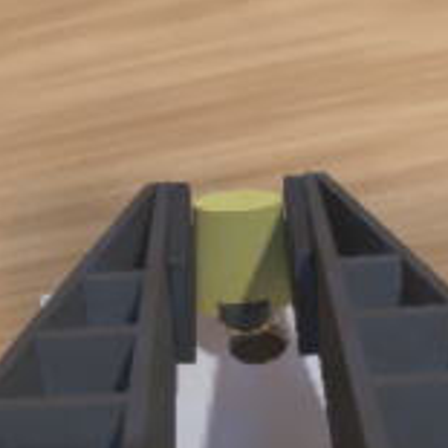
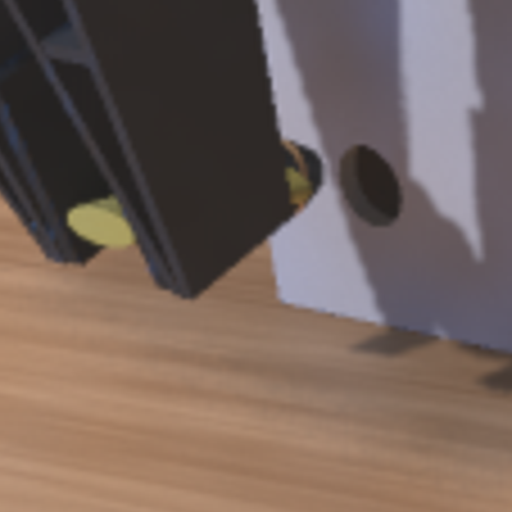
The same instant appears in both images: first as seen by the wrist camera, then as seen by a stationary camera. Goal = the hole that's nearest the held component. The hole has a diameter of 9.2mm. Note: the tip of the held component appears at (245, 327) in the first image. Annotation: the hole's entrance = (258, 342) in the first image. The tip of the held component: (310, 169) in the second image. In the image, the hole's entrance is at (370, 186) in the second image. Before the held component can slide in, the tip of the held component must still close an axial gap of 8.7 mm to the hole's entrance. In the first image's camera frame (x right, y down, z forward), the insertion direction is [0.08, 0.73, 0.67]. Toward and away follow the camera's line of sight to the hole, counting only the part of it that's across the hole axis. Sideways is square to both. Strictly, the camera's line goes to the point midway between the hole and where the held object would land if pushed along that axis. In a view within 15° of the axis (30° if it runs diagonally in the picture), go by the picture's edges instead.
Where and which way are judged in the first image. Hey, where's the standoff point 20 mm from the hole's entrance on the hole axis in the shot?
(242, 242)
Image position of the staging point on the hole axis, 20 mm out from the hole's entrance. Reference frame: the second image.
(231, 257)
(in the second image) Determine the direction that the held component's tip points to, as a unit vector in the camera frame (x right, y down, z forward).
[0.67, -0.14, 0.73]
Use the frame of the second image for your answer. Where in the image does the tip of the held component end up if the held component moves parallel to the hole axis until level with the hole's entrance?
(369, 139)
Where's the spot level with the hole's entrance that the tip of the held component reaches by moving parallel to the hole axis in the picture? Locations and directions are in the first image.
(252, 369)
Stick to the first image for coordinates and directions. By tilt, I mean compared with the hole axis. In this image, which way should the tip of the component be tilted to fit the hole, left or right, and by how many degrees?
Right, 3 degrees
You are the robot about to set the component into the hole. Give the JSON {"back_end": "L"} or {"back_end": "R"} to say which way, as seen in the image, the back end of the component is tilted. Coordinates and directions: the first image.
{"back_end": "R"}
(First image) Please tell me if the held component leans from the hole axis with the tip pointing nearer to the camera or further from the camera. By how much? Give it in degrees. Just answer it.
Further, 8 degrees
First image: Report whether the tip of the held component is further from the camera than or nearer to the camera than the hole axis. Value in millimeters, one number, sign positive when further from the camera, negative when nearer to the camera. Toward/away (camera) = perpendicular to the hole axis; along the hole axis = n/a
-5.3
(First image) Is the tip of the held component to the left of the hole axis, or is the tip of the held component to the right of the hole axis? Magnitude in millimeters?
Left, 1.5 mm
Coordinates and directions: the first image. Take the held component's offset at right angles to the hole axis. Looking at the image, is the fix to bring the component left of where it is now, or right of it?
The fix is to bring it right.
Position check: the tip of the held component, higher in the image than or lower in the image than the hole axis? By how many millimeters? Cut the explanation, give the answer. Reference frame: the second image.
Higher, 4.3 mm
